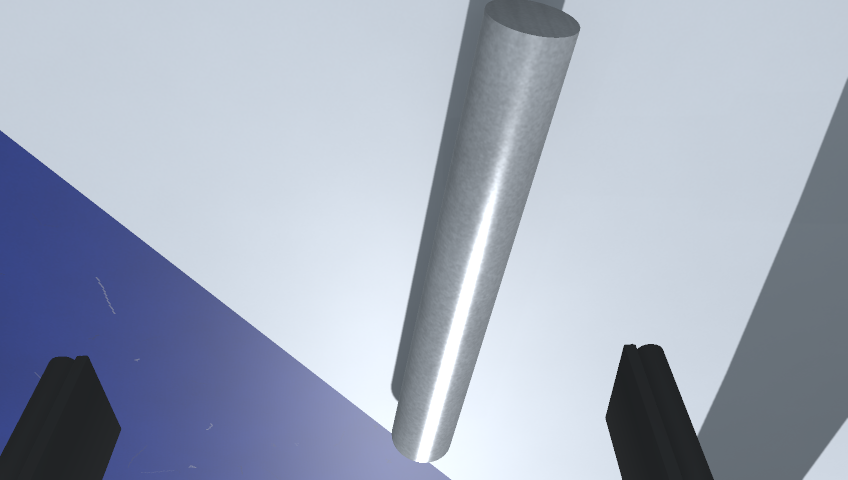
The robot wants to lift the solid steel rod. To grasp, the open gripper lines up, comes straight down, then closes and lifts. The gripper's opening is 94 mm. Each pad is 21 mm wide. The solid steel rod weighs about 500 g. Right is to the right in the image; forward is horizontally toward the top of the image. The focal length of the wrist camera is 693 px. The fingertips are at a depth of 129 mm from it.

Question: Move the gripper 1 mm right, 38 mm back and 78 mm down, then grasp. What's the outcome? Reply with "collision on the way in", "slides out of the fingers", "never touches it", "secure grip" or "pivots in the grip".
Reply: secure grip
